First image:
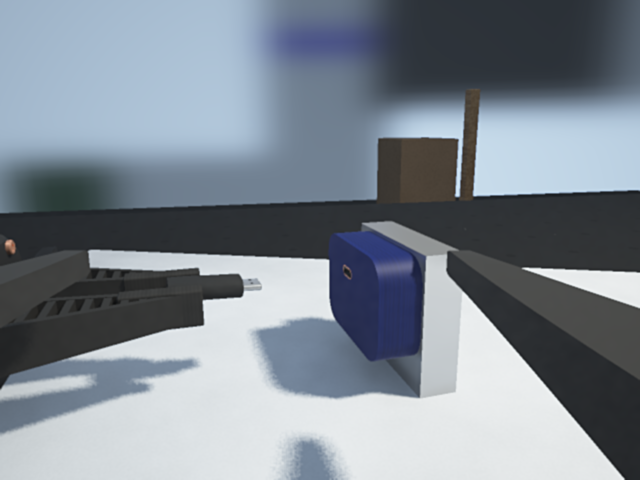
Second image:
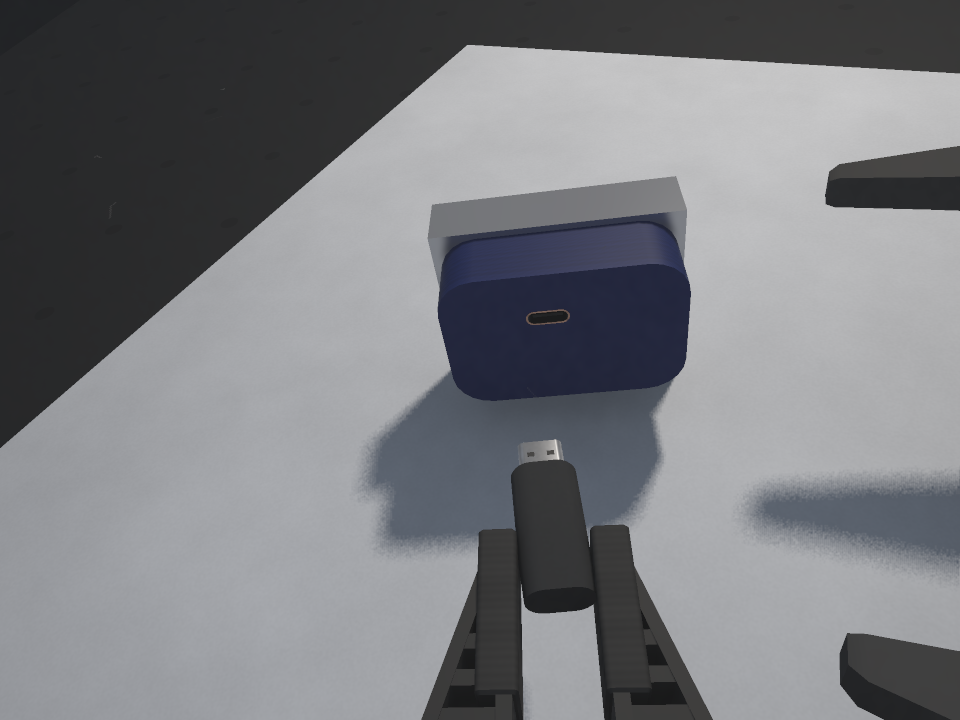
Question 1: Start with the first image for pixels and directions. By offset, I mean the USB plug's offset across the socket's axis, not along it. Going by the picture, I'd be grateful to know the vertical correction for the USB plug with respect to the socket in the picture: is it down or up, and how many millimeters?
Up, 1.3 mm

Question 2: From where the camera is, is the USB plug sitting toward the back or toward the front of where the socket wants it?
back

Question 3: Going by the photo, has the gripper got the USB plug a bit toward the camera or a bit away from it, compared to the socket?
A bit away from the camera, 3.9 mm.

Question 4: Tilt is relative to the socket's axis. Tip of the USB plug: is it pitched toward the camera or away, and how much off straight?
Away, 5°

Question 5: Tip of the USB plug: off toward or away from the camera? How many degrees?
Away, 5°

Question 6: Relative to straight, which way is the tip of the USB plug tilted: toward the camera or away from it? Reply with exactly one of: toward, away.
away

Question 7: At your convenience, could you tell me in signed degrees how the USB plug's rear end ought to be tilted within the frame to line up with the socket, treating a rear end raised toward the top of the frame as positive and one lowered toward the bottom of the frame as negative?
-2°

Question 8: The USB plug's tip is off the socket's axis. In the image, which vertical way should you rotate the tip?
Up
